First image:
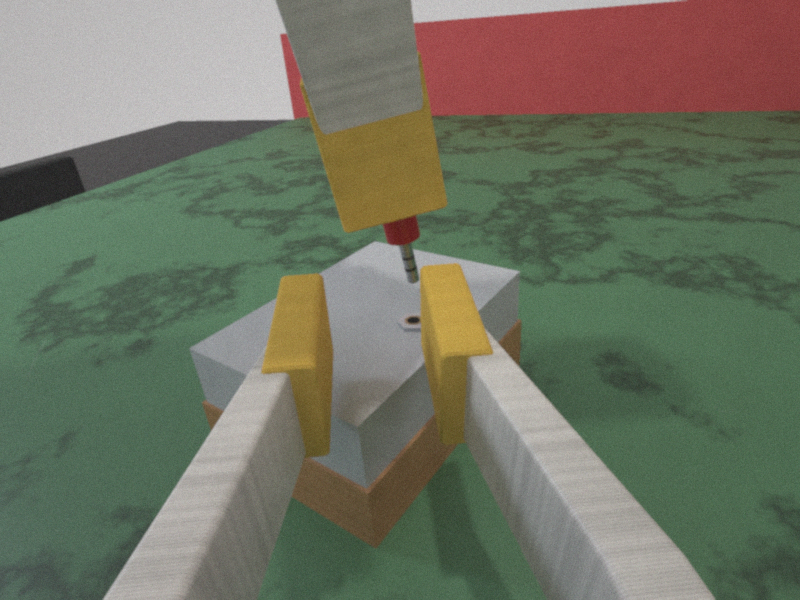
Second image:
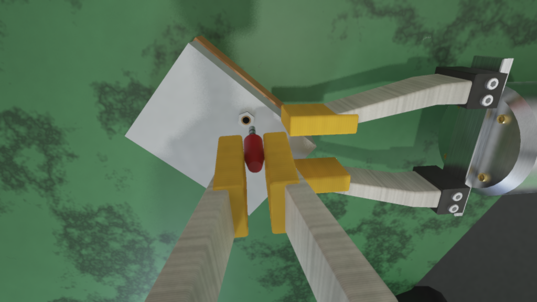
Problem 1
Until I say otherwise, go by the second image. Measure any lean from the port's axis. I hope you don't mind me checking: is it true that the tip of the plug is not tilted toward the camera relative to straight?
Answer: No
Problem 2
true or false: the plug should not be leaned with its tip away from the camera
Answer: false
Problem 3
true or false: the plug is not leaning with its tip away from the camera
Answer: true
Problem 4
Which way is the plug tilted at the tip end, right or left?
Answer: Left
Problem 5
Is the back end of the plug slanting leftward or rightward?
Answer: It slants rightward.
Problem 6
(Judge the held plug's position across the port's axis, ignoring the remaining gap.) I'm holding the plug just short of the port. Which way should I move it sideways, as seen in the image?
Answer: Left.
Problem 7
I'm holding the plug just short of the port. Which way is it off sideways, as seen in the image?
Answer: Right.
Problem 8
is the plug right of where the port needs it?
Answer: yes
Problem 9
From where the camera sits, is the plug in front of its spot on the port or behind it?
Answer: in front
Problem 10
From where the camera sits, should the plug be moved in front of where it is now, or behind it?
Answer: behind
